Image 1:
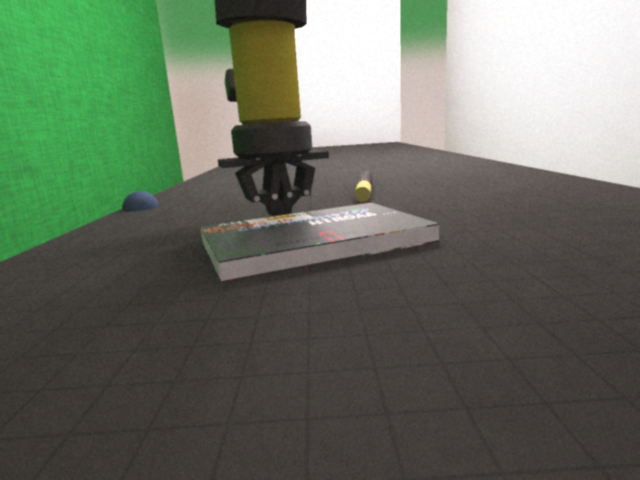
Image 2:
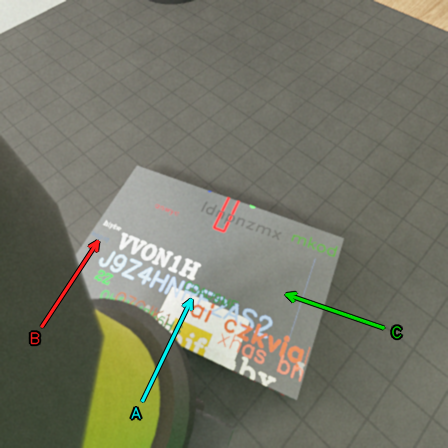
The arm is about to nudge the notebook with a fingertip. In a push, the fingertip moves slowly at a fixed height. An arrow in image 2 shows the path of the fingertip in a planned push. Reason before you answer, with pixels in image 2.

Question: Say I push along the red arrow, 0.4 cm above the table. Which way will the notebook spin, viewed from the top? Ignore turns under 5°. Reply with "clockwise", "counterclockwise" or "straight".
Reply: Center of mass: [203, 265]
Path: [42, 326] to [97, 241]
Looking along the push, its line passes 6.9 cm left of the center of mass.
Pushing on the left turns it clockwise.
Answer: clockwise
